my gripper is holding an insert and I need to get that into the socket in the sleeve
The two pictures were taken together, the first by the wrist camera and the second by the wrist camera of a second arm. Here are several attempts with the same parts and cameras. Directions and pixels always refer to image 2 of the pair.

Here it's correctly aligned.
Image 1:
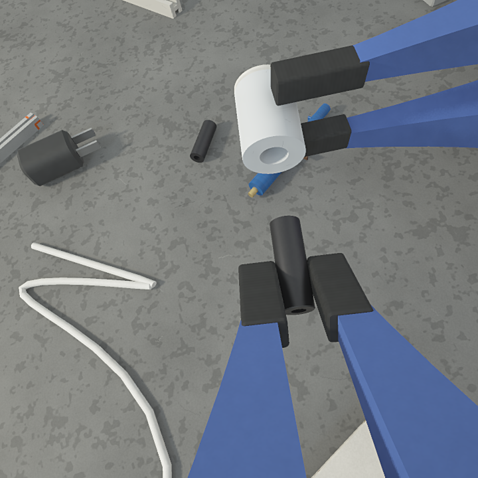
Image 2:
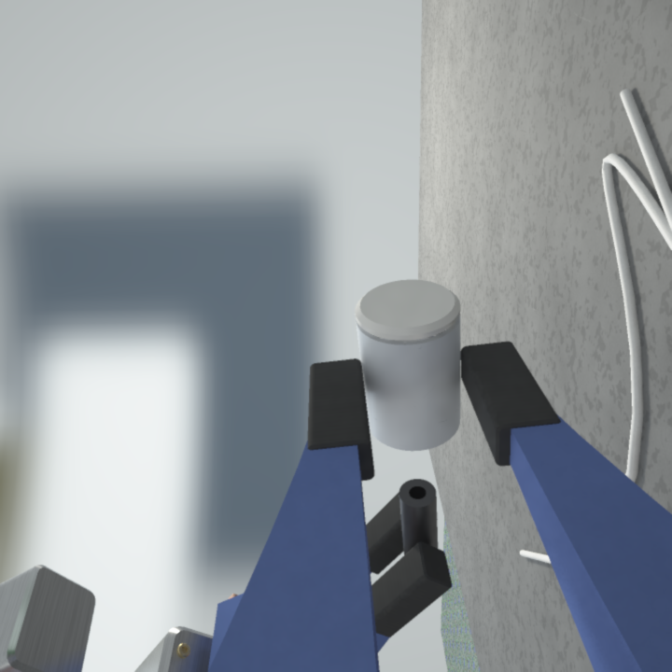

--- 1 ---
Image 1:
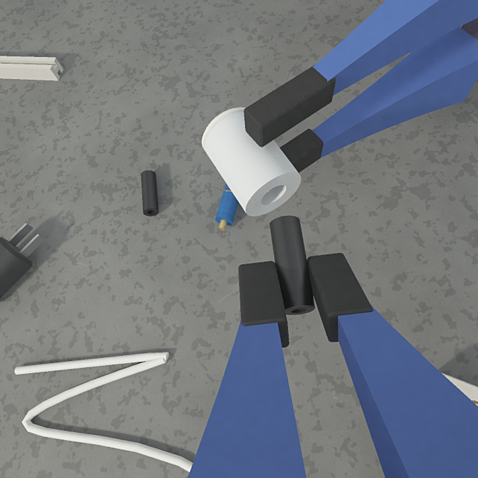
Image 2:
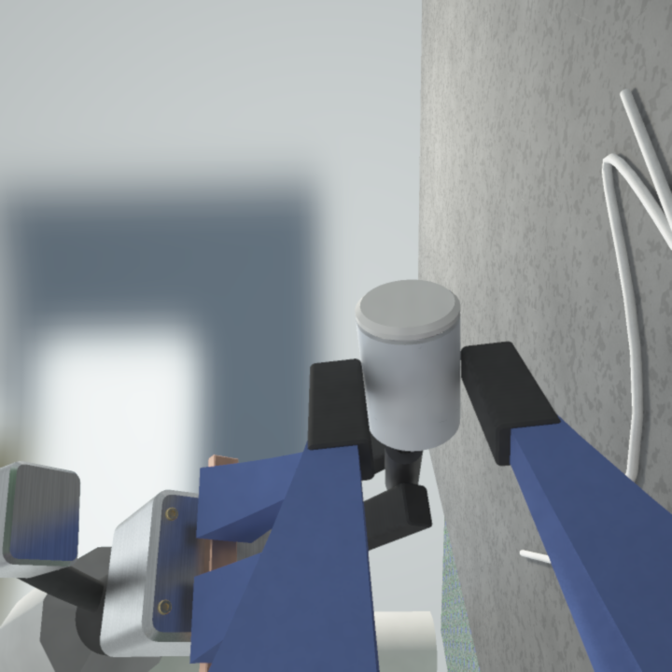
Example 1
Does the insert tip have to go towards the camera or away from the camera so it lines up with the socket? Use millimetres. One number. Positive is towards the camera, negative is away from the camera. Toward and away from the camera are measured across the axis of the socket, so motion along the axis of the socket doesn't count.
+3

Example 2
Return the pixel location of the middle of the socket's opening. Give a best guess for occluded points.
(413, 418)

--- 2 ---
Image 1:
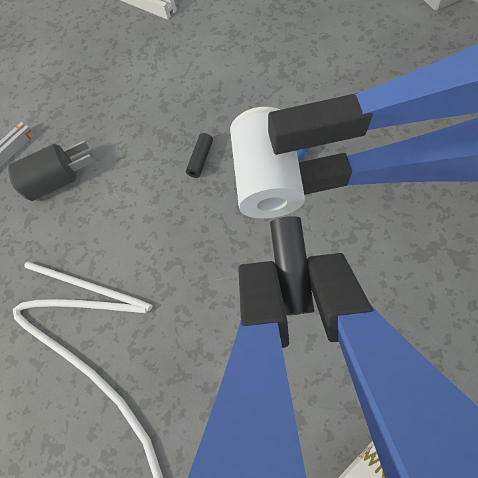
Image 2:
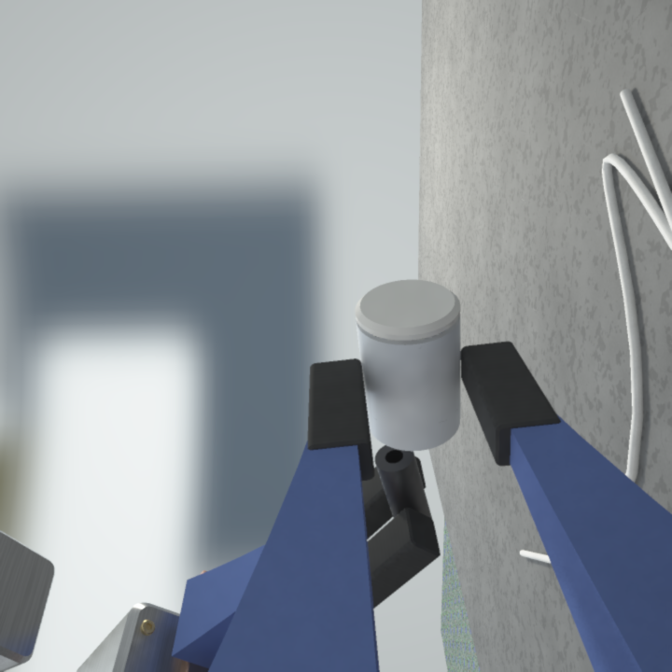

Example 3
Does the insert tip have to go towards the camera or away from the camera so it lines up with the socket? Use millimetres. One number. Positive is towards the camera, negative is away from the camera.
-3

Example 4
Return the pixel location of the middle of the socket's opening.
(413, 418)

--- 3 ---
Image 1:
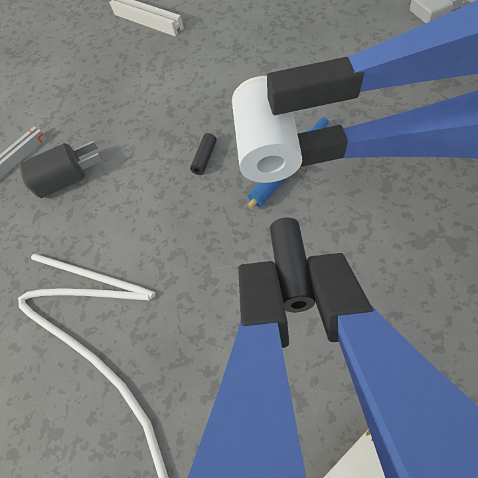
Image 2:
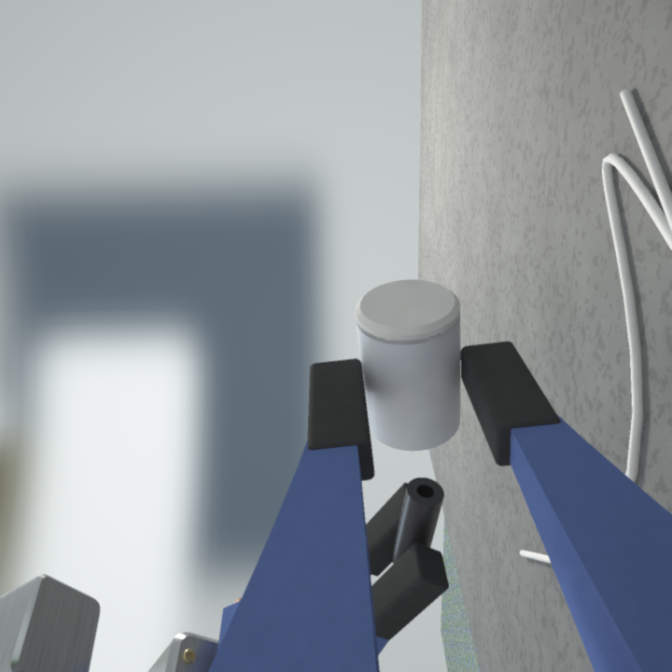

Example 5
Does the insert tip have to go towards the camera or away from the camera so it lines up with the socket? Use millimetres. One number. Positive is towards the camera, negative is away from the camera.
-1

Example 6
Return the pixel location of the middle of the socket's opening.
(413, 418)
